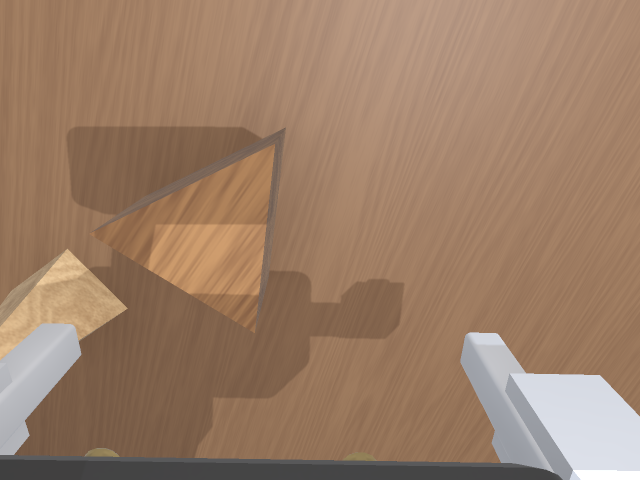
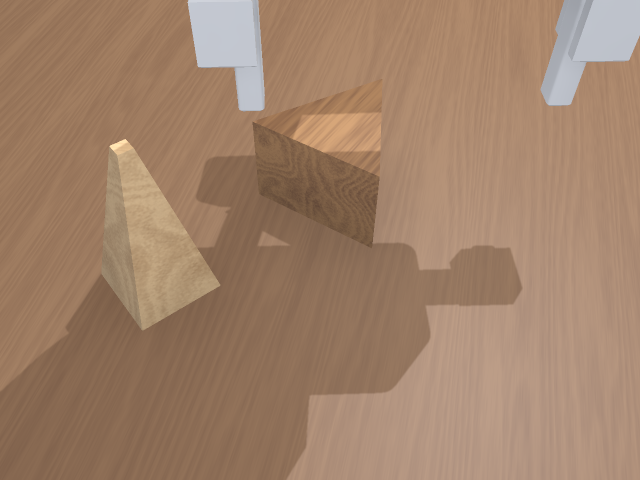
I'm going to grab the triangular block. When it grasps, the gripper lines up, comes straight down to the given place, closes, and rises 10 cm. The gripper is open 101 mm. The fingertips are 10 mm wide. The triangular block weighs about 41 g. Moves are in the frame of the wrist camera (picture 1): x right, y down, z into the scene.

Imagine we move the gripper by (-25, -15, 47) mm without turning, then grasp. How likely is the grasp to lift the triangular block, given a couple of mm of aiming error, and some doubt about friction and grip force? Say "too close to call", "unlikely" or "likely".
too close to call

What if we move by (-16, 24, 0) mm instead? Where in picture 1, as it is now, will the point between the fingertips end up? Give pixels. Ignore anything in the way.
(211, 431)

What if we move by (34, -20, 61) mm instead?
(369, 256)

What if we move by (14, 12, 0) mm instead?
(325, 387)

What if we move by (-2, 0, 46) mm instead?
(281, 311)
